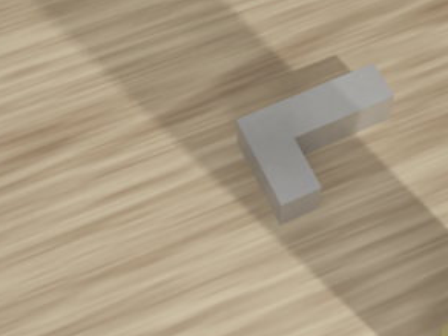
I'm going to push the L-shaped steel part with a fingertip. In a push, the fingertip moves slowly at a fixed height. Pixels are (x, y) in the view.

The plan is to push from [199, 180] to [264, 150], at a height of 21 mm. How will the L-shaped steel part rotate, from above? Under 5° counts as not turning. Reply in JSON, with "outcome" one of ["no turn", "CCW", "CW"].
{"outcome": "no turn"}
